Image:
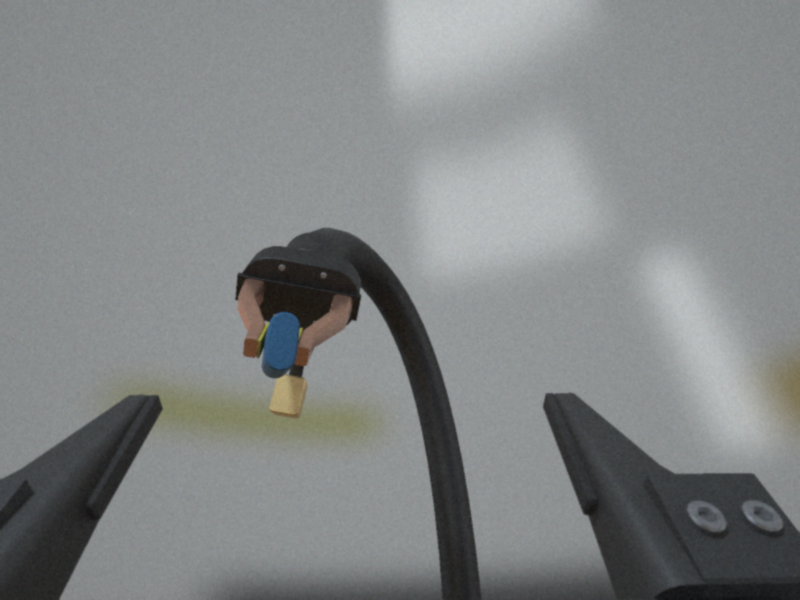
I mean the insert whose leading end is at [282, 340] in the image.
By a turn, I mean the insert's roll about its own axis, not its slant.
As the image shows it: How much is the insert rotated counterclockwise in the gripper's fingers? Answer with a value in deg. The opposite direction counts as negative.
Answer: 4
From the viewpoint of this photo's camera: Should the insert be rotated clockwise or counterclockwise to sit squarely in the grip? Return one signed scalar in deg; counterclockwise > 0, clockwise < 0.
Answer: -4
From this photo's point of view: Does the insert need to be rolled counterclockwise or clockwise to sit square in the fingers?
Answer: clockwise
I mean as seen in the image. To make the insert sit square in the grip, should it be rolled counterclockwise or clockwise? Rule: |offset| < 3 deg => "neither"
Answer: clockwise
